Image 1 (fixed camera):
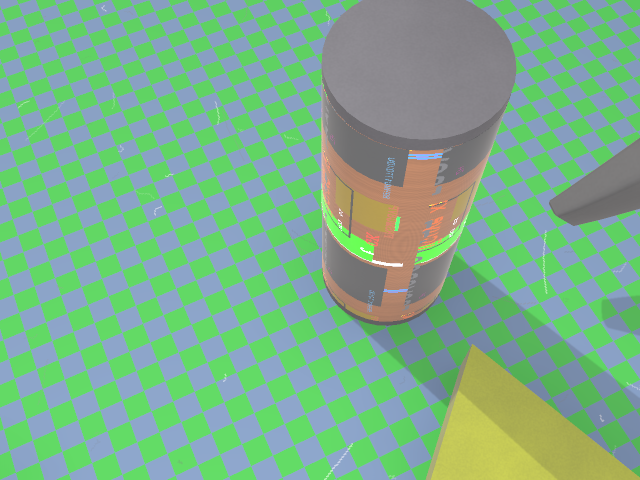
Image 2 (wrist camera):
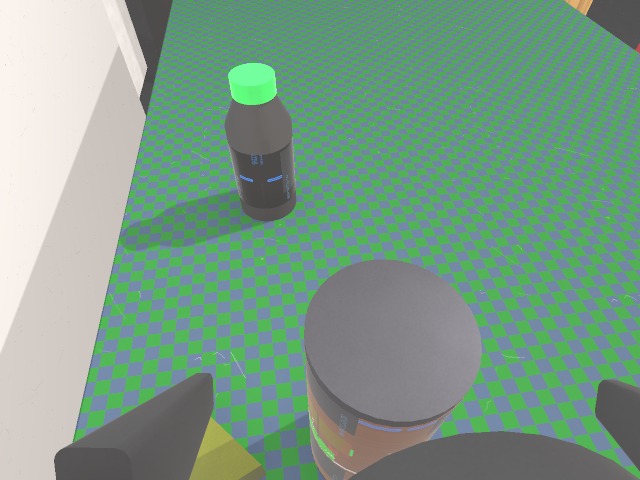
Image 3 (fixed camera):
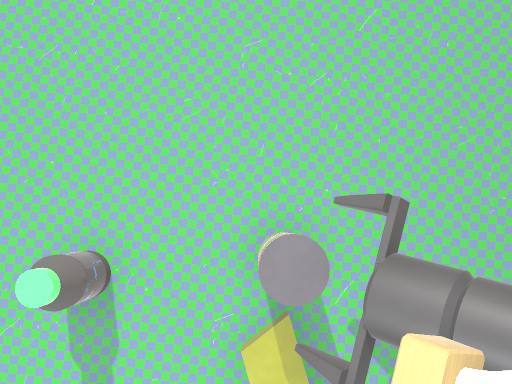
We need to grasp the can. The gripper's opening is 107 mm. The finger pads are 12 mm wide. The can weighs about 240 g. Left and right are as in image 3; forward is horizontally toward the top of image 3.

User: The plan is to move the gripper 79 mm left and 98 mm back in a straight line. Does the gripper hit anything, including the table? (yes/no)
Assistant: yes
